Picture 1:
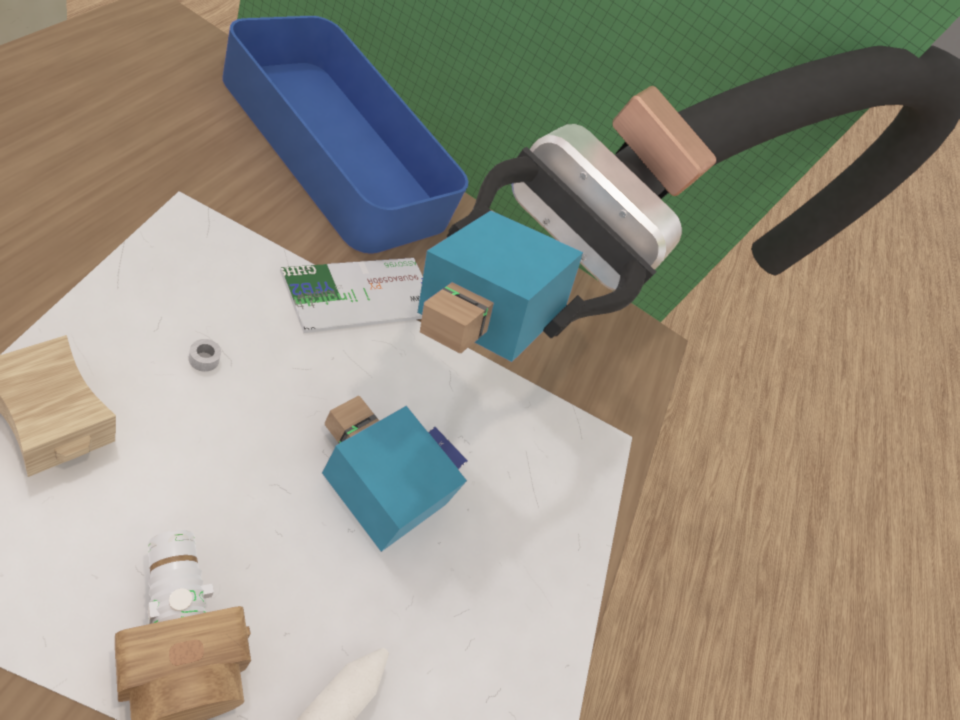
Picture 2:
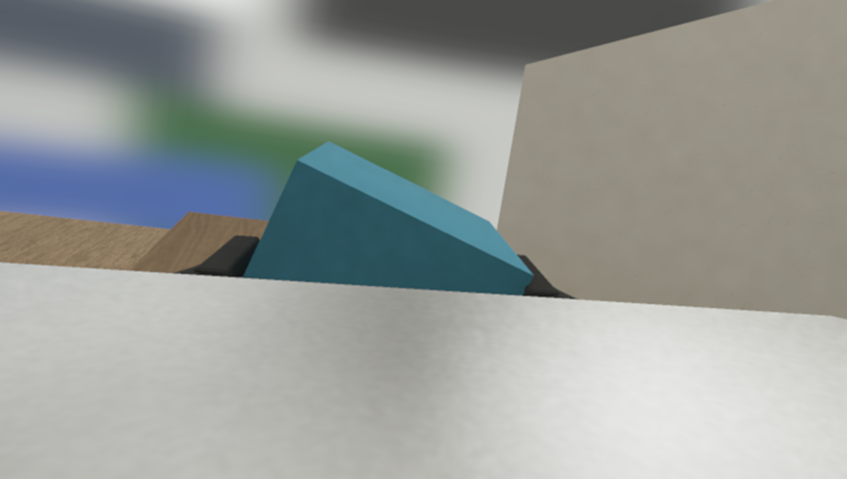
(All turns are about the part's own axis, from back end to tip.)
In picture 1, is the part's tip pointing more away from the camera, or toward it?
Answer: Toward
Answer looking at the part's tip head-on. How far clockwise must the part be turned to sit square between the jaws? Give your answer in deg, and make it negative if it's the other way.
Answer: 22
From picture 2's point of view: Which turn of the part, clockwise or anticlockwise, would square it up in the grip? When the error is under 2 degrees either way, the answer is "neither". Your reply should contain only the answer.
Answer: Anticlockwise
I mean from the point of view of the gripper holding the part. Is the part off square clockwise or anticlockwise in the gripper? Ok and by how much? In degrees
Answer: 22 degrees clockwise
